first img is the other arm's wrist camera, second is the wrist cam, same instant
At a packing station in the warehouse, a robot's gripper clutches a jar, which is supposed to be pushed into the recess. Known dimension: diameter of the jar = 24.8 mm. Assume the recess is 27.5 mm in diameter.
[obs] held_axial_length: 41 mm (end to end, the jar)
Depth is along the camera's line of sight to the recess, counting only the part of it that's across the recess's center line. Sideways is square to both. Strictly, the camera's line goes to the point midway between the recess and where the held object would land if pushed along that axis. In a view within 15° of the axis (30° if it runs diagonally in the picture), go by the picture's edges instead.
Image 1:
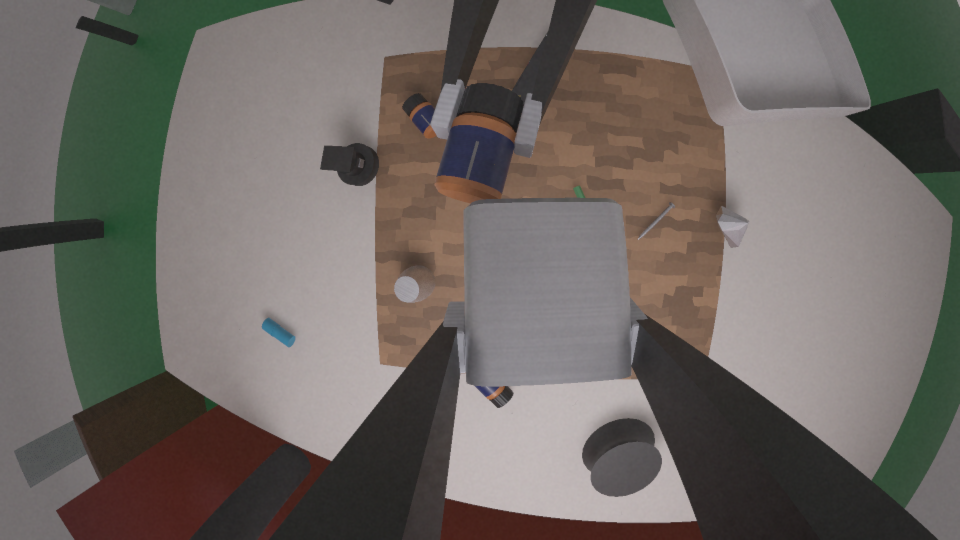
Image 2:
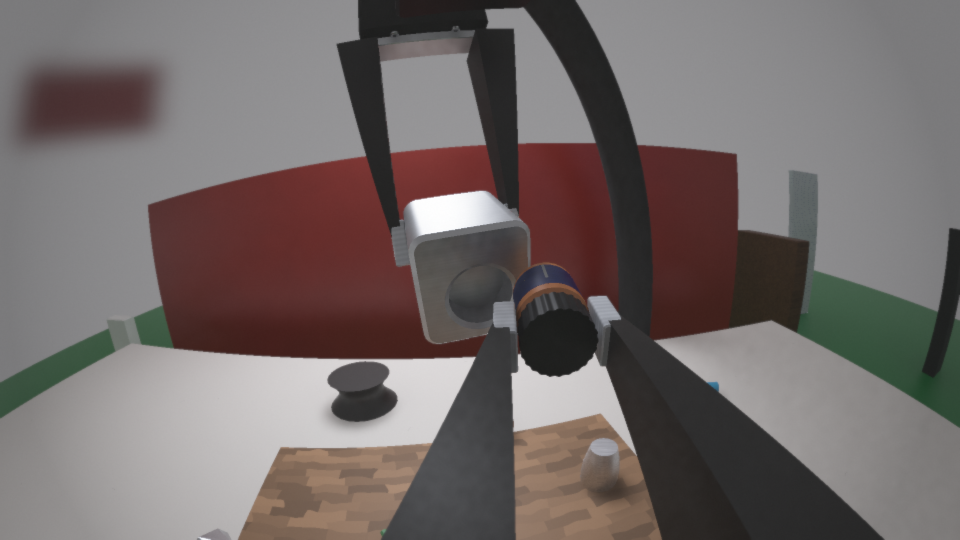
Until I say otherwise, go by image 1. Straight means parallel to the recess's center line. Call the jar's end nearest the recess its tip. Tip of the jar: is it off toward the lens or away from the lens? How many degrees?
Away from the lens, 9°
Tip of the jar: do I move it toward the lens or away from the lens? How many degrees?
Toward the lens, 9°
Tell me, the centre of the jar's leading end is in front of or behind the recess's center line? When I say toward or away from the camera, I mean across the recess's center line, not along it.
in front
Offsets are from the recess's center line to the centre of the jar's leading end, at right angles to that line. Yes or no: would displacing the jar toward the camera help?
No
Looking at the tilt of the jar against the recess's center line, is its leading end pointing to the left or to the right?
left
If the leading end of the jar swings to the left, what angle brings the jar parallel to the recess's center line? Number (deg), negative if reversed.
-16
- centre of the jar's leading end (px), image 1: (465, 198)
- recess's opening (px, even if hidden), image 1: (530, 224)
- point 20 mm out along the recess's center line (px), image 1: (526, 174)
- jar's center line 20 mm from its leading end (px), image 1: (479, 147)
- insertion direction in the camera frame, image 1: [0.02, 0.99, -0.13]
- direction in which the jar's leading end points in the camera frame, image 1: [-0.26, 0.97, 0.04]
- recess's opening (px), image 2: (482, 297)
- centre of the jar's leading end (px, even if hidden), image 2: (543, 290)
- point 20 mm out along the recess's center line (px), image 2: (496, 325)
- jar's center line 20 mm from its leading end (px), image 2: (550, 312)
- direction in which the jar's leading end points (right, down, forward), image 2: [0.06, -0.32, 0.94]
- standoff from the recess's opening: 9.6 mm
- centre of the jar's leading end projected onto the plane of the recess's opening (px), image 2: (534, 279)
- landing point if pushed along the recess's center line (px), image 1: (465, 223)
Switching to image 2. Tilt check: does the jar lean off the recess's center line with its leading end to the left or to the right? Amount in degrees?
11 deg right
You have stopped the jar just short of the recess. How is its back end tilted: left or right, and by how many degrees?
Left, 11°
